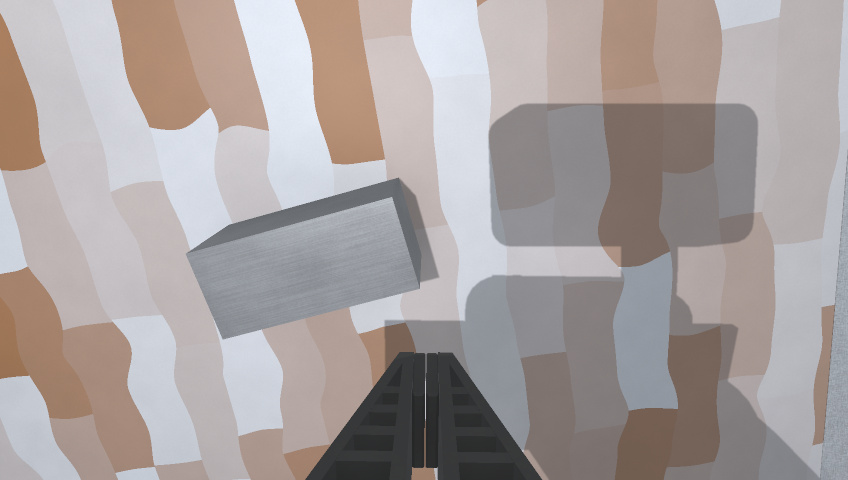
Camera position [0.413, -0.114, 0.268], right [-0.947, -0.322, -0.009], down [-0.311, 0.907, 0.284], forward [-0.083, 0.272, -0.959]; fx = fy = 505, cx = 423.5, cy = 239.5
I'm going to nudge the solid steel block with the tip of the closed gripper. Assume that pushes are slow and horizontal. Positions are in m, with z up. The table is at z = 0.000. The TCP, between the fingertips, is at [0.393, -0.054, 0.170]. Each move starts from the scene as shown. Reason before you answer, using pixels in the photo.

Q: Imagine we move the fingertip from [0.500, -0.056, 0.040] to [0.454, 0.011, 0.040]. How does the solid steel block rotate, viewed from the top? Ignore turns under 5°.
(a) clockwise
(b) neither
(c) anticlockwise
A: Center of mass: [315, 253]
Path: [204, 152] to [268, 313]
Looking along the push, its line passes 0.028 m right of the center of mass.
Pushing on the right turns it counterclockwise.
Answer: c

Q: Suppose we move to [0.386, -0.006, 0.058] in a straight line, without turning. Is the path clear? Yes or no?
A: Path of the gripper's tip: [425, 386] to [407, 342]
Height above the table: 0.170 m to 0.058 m
Nothing is in the way.
Answer: Yes

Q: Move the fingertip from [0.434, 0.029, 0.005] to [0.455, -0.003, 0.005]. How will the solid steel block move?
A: Center of mass: [315, 253]
Path: [314, 324] to [291, 262]
Looking along the push, its line passes 0.021 m left of the center of mass.
Pushing on the left turns it clockwise.
Answer: It slides, and turns clockwise by about 25° (seen from above).

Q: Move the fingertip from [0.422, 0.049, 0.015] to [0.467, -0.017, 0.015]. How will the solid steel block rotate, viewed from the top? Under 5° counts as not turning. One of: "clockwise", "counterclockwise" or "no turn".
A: Center of mass: [315, 253]
Path: [320, 368] to [271, 239]
Looking along the push, its line passes 0.023 m left of the center of mass.
Pushing on the left turns it clockwise.
Answer: clockwise

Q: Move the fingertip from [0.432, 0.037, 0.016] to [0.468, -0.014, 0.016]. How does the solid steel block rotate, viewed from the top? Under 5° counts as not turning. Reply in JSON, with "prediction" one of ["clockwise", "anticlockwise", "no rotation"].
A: Center of mass: [315, 253]
Path: [308, 346] to [268, 243]
Looking along the push, its line passes 0.025 m left of the center of mass.
Pushing on the left turns it clockwise.
Answer: {"prediction": "clockwise"}
